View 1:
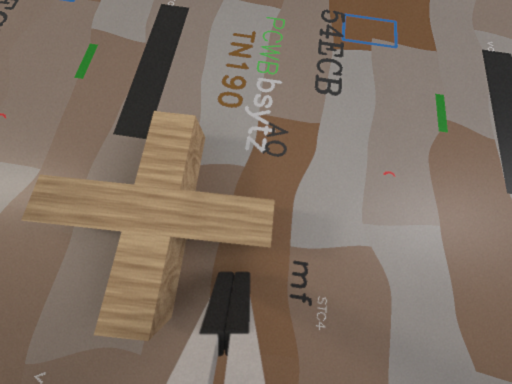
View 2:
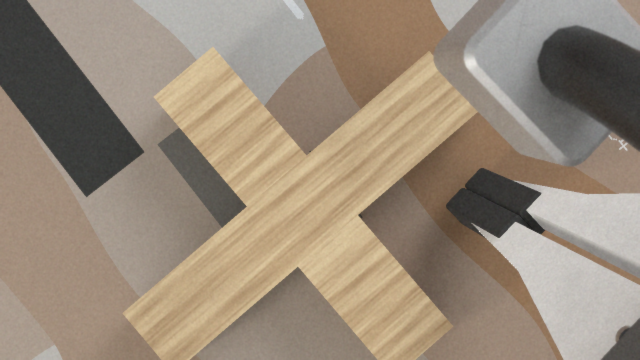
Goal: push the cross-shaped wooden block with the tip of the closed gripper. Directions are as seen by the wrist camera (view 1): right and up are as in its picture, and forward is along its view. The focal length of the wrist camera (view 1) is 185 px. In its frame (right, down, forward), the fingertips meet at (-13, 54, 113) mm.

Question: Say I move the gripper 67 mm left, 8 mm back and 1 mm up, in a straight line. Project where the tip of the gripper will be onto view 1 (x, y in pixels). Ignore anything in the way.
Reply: (115, 285)

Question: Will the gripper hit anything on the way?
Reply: Yes
